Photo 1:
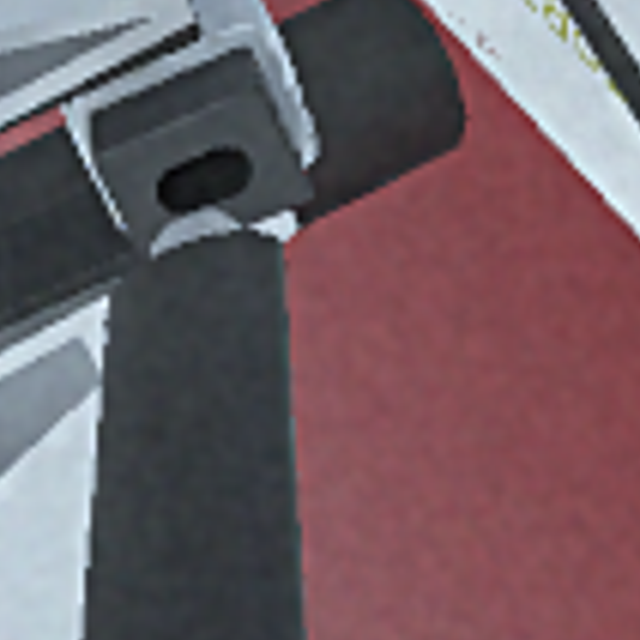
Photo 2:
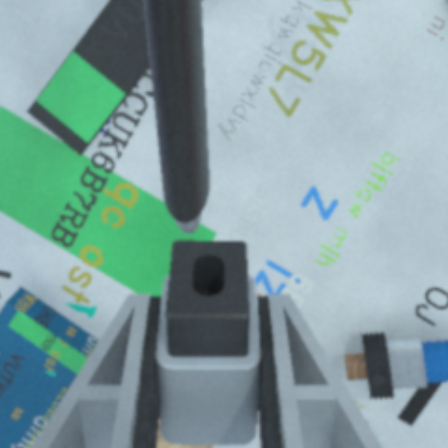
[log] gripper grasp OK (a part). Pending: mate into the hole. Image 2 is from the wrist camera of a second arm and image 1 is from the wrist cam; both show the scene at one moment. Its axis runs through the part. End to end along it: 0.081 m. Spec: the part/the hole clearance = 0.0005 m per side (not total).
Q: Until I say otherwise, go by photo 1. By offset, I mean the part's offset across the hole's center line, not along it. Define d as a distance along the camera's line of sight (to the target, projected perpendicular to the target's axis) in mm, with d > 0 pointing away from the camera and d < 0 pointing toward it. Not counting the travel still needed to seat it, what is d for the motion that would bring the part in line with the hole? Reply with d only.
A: 2
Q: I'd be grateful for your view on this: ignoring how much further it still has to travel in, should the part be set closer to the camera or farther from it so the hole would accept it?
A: farther
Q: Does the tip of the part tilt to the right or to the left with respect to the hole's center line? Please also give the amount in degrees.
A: Right, 7°
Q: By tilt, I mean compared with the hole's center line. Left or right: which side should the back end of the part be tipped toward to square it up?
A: Right
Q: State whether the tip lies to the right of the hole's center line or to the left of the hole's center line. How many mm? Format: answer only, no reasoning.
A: Left, 1 mm
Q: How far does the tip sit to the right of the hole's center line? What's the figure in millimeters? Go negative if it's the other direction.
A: -1
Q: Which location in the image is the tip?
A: (196, 227)
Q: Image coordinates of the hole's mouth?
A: (204, 181)
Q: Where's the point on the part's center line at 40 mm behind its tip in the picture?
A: (190, 619)
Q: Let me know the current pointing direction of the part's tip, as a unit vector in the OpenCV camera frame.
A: [0.02, -0.41, 0.91]
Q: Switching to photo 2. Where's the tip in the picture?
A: (189, 220)
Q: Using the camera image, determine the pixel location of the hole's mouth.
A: (208, 274)
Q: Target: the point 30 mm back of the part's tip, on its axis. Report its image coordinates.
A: (173, 11)
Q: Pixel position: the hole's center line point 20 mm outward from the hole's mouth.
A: (207, 150)
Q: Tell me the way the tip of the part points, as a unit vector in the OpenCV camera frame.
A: [0.03, 0.82, 0.58]
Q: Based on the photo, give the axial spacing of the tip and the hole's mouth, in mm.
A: 10 mm
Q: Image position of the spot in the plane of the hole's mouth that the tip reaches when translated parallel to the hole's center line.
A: (190, 279)
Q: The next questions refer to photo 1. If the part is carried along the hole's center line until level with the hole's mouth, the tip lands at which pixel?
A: (181, 160)
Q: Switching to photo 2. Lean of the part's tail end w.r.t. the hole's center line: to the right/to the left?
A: Left
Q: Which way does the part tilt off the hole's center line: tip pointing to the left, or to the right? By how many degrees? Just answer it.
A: Right, 2°
